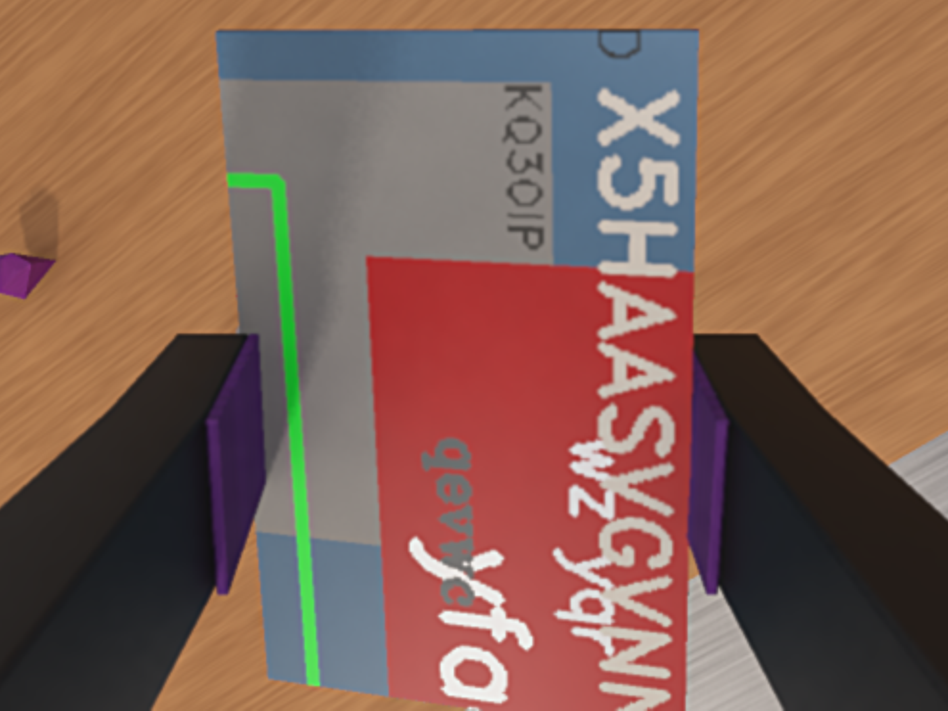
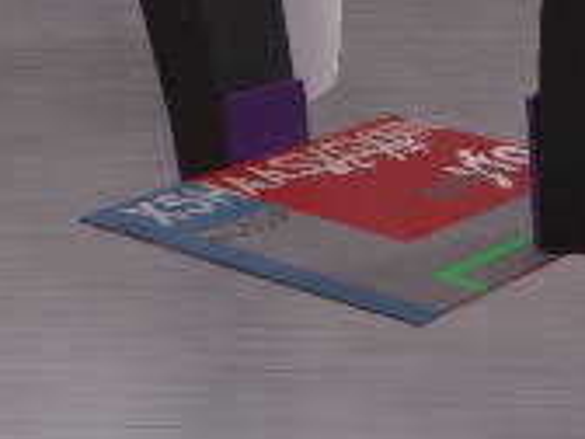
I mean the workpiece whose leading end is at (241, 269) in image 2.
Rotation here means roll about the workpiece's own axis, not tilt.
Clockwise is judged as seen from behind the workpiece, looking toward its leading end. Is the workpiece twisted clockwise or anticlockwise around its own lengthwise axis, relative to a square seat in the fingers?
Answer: anticlockwise
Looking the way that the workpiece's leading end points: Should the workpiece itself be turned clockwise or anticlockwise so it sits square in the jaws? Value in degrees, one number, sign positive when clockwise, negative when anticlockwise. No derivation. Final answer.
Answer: 12.9
